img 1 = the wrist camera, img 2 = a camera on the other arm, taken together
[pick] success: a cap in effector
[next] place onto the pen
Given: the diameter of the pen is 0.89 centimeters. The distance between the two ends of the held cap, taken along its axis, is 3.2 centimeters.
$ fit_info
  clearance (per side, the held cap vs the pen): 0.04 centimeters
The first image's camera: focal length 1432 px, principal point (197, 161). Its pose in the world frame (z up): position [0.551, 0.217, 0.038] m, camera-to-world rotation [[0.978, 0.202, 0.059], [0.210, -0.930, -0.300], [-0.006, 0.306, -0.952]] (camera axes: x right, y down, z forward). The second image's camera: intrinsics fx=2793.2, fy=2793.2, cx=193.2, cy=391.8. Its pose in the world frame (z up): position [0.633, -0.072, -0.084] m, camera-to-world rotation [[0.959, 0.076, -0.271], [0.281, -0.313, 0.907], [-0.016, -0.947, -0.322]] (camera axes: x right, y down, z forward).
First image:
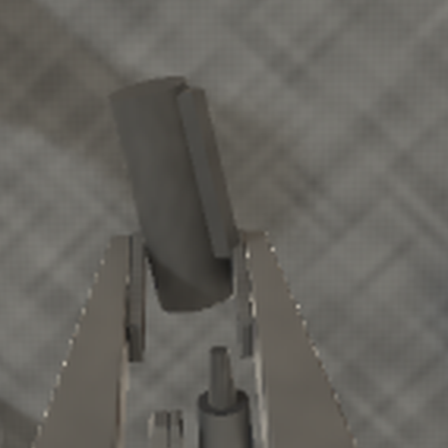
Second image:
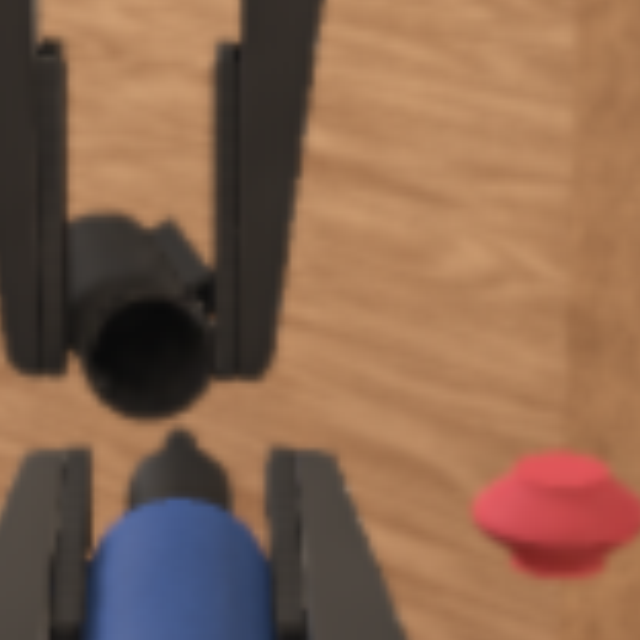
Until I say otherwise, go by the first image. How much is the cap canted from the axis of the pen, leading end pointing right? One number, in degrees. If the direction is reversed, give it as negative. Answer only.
9
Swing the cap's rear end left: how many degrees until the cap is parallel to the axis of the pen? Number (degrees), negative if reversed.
-9
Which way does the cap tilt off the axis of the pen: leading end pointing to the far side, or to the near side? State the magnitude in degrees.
near side, 9°
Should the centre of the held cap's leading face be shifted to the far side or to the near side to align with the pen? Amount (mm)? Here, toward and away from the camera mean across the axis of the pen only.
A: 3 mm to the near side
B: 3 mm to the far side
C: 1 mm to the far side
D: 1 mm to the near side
B
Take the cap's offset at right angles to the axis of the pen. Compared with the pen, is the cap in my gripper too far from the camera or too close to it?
It's too close to the camera.
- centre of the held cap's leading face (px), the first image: (198, 298)
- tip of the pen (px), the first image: (219, 350)
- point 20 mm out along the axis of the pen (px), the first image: (210, 230)
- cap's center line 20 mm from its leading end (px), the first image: (166, 168)
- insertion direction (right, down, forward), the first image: [0.07, 0.92, 0.39]
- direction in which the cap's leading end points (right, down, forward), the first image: [0.23, 0.94, 0.24]
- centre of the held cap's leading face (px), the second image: (151, 355)
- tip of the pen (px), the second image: (180, 443)
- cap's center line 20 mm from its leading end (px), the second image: (119, 300)
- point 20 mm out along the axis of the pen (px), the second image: (181, 343)
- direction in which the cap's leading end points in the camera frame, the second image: [0.15, 0.26, -0.95]
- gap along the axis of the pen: 11 mm
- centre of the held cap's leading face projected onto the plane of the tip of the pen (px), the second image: (149, 409)
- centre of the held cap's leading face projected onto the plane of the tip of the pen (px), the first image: (203, 361)
